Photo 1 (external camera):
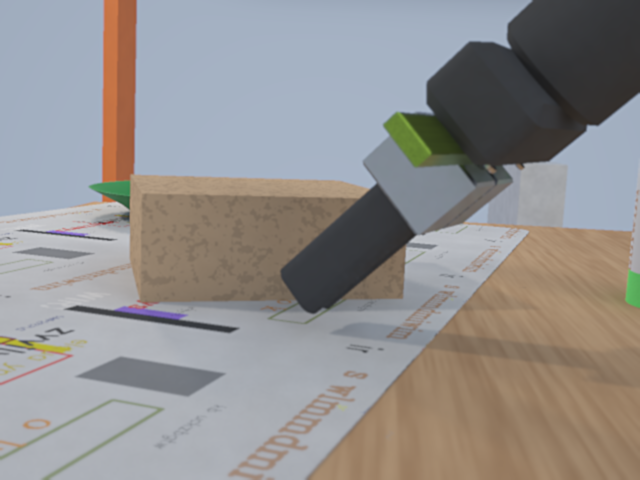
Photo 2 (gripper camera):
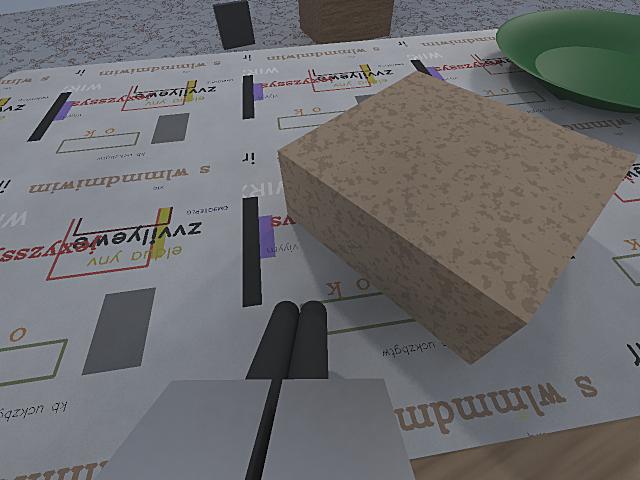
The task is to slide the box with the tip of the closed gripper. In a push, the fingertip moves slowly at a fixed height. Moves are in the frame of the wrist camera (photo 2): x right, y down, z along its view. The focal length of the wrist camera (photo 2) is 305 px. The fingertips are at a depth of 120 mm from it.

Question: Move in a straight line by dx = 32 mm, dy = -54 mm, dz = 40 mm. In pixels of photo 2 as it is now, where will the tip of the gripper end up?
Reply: (366, 200)

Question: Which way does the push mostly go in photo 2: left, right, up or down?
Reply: up

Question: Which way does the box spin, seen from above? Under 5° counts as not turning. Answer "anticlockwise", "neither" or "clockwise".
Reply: clockwise
